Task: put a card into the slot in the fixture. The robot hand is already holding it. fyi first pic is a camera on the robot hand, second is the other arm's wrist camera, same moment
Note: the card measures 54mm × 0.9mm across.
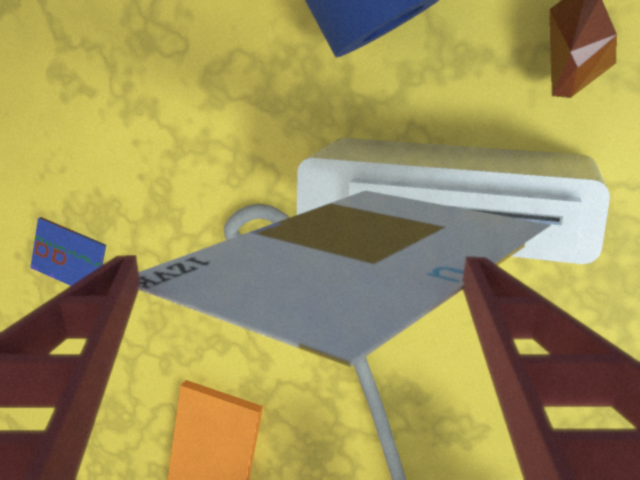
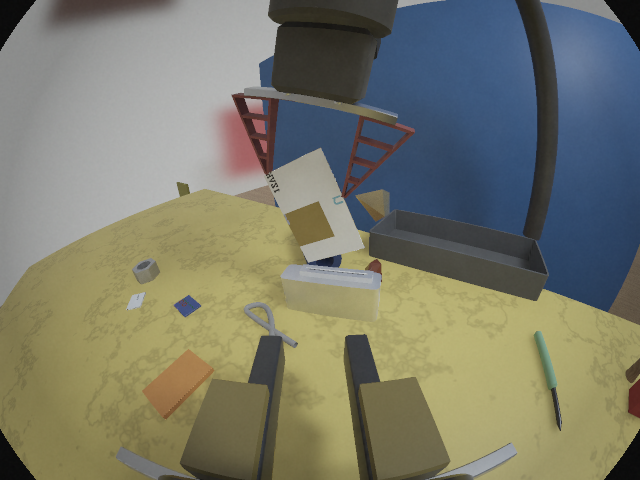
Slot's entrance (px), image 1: (459, 211)
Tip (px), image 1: (451, 207)
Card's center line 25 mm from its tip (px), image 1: (402, 230)
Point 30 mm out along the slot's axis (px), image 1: (447, 242)
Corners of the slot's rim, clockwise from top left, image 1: (368, 200), (556, 218), (555, 222), (368, 204)
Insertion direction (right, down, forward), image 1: [0.28, -0.29, 0.91]
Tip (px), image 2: (335, 255)
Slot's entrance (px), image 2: (335, 271)
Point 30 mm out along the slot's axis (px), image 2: (334, 240)
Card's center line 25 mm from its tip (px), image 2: (323, 230)
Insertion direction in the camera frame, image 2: [0.08, 0.89, 0.44]
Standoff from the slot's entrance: 13.1 mm
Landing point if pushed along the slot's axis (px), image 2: (335, 268)
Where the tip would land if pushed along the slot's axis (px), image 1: (456, 195)

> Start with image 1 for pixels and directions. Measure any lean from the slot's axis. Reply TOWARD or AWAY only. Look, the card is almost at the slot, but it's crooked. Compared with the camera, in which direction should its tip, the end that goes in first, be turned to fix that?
AWAY

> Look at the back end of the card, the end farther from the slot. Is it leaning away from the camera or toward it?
Away

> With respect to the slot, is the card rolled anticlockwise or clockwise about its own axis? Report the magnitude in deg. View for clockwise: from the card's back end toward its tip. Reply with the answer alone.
0.6 degrees anticlockwise

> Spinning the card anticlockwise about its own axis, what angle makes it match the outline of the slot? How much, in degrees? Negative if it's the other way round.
-0.6

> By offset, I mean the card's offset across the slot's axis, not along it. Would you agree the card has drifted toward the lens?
Yes

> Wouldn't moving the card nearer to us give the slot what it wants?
No

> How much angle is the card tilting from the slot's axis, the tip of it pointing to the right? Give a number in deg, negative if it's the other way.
19.5

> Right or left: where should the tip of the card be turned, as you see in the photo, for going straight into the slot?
left
